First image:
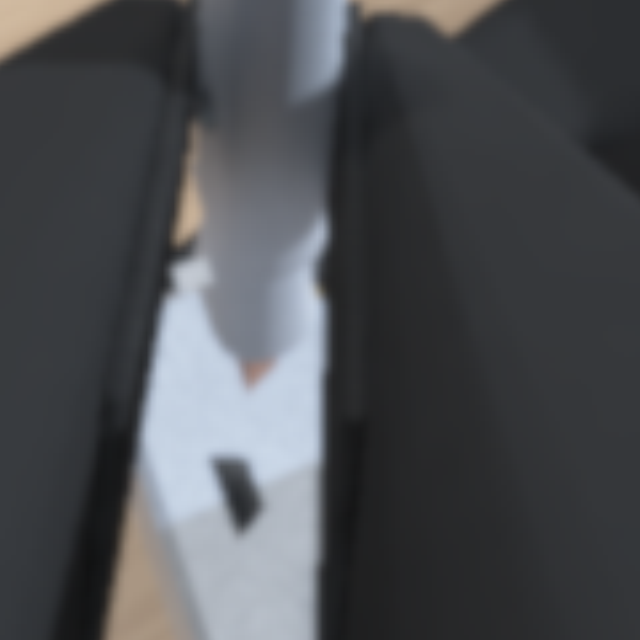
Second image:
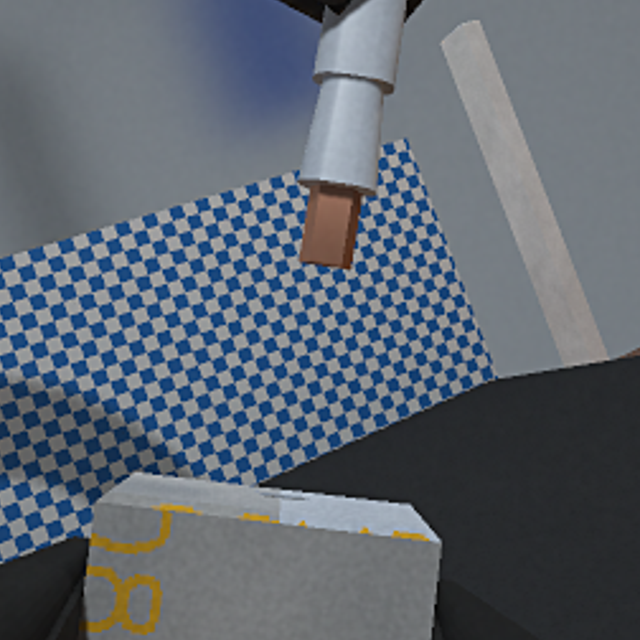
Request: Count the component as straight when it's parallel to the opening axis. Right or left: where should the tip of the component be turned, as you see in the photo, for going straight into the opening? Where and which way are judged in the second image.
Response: right

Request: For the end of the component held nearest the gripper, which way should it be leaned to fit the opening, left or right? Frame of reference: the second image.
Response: left

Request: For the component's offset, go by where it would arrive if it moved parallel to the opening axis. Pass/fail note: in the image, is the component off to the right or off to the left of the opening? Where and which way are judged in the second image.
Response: Off to the right
